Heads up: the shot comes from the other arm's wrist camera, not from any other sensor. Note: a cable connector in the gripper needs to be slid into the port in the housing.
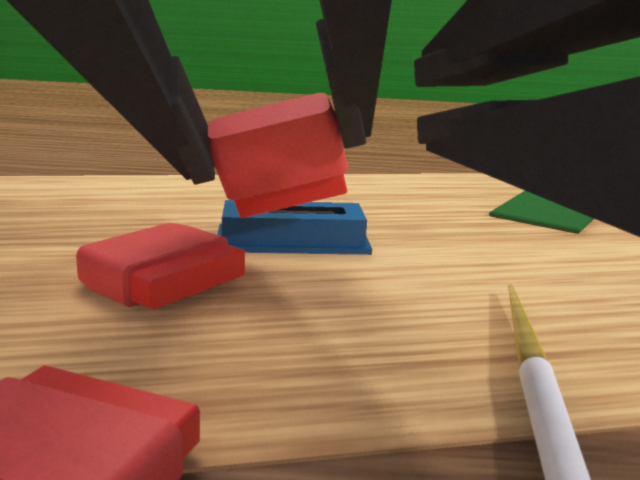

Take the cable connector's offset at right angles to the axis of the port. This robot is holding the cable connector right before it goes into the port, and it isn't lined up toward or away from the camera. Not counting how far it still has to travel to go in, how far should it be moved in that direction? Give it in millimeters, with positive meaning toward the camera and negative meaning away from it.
-16 mm
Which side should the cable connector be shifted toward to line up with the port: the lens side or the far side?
the far side
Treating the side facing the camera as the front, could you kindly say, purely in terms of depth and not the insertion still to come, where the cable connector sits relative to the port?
In front of it
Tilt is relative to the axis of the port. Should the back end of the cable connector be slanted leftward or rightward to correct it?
It should be slanted rightward.
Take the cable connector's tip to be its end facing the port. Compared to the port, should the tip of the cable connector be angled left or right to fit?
Left.
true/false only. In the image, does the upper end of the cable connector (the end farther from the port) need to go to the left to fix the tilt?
false
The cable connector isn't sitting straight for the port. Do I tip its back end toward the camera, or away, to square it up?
Away
